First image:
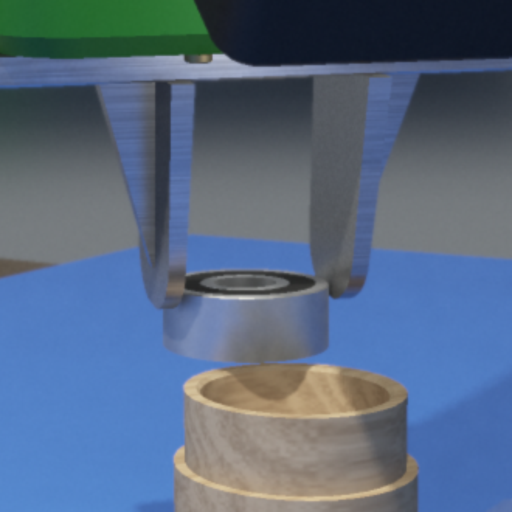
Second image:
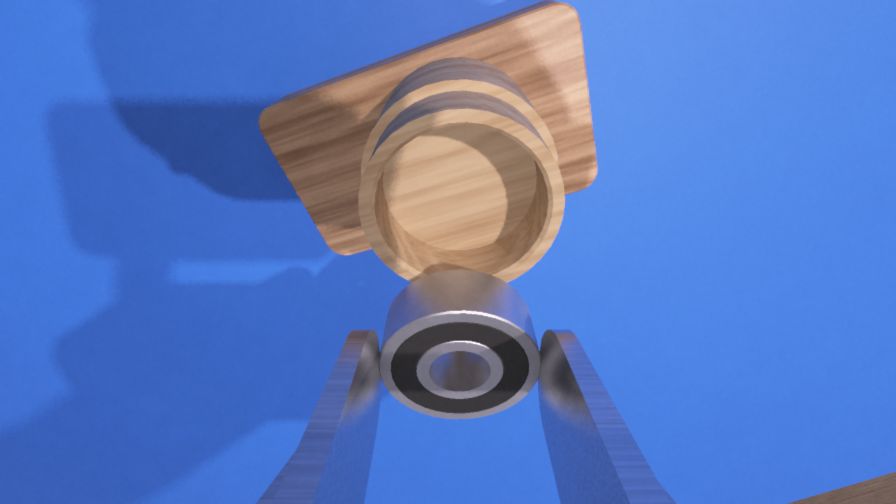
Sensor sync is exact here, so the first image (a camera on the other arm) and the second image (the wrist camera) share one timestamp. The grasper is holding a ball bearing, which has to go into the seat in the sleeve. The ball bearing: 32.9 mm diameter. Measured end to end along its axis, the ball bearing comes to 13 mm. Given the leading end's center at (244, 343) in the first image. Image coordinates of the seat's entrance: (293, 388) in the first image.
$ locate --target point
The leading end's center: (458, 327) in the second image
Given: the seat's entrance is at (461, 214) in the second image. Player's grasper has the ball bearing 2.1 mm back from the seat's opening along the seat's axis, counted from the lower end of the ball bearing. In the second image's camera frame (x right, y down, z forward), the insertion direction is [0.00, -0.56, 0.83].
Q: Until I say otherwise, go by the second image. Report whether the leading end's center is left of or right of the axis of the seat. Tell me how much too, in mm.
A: left, 1.6 mm
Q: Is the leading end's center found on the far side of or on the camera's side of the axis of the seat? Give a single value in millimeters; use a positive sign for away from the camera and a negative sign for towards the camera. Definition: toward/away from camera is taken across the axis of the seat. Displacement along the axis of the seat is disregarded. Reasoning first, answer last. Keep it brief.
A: The second image: leading end at (458, 327), seat at (461, 214)
The first image: leading end at (244, 343), seat at (293, 388)
Let g be the gap along the axis, d the offset away from the second image's camera, and s the offset to the right in the second image
s ≈ -1.6 mm
In the second image it looks 25.7 mm out along the axis: 0.48 g + 0.88 d + 0.02 s = 25.7
In the first image it looks 8.7 mm out along the axis: 0.97 g + 0.23 d - 0.1 s = 8.7
Solving: g = 2.1 mm, d = 28.1 mm
So: 28.1
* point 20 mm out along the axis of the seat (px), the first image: (293, 280)
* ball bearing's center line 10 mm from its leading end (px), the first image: (244, 295)
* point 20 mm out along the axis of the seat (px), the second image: (464, 277)
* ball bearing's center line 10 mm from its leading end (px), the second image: (459, 361)
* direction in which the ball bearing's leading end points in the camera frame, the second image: [0.00, -0.56, 0.83]
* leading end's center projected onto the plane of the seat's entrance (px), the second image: (458, 320)
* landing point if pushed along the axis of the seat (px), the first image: (244, 354)
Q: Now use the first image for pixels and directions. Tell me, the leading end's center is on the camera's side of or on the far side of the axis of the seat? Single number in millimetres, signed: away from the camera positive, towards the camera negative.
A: 26.7
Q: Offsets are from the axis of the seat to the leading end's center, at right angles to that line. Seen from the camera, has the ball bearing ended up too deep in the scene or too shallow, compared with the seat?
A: Too deep
